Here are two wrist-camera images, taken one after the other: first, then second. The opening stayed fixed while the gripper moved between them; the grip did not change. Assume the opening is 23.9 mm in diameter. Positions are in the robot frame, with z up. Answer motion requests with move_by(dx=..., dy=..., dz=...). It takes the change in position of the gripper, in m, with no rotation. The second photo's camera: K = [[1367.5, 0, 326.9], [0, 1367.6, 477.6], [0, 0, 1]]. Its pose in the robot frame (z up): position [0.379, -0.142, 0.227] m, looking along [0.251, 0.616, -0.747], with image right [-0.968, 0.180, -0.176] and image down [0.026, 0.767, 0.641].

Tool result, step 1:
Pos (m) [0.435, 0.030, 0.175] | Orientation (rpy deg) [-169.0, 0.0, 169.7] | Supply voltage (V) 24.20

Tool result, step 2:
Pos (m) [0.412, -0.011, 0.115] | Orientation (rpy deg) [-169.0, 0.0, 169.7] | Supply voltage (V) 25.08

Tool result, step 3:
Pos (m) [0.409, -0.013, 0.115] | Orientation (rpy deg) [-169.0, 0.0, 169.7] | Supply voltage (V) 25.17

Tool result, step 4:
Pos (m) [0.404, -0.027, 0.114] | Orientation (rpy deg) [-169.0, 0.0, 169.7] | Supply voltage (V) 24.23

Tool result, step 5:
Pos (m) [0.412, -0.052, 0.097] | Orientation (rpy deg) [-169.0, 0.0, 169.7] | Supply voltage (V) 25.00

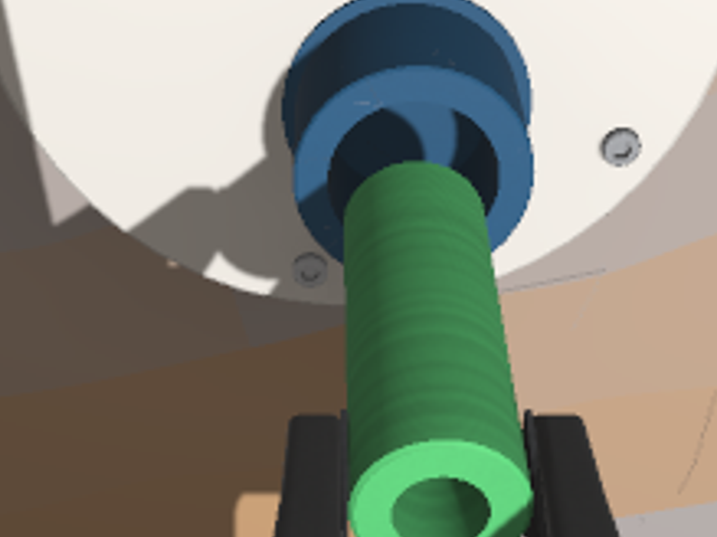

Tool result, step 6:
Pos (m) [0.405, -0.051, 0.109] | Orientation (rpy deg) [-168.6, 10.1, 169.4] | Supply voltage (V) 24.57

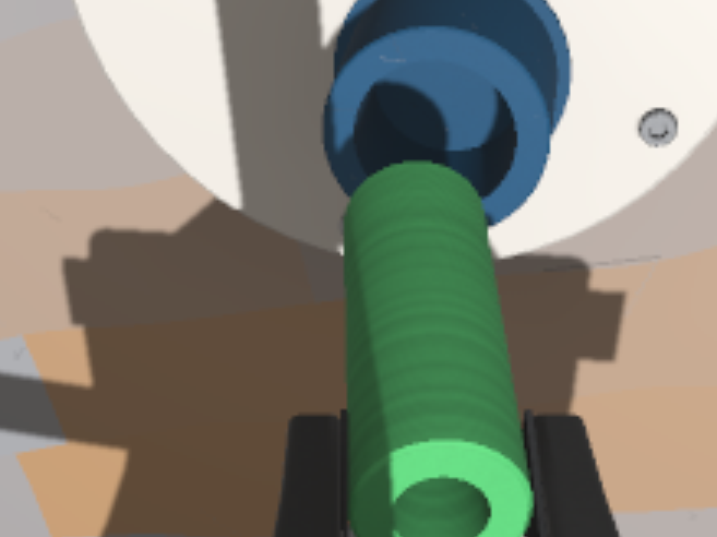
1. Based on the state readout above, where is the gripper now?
[0.405, -0.051, 0.109]

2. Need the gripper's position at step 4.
[0.404, -0.027, 0.114]

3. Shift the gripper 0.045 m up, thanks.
move_by(dx=0.000, dy=0.000, dz=0.045)

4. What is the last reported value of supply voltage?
24.57 V
